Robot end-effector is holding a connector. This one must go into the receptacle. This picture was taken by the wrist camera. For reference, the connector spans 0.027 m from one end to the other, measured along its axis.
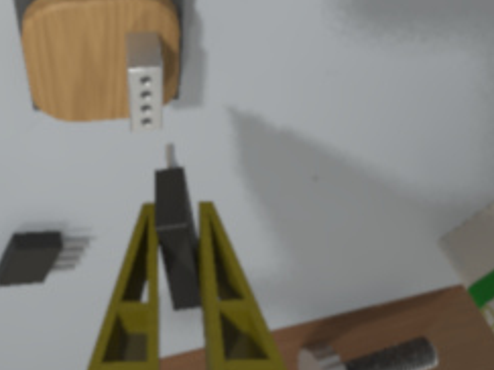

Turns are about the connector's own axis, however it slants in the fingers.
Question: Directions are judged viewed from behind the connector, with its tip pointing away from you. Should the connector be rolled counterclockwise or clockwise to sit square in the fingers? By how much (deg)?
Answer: 9° clockwise

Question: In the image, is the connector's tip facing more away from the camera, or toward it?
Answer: Away

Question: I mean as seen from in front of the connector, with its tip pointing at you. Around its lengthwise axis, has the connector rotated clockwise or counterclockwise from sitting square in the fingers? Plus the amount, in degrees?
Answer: 9° clockwise

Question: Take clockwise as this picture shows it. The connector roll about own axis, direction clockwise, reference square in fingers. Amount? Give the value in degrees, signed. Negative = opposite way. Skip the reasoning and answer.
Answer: -9

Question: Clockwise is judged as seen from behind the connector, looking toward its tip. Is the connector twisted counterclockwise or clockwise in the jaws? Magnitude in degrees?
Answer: 9° counterclockwise
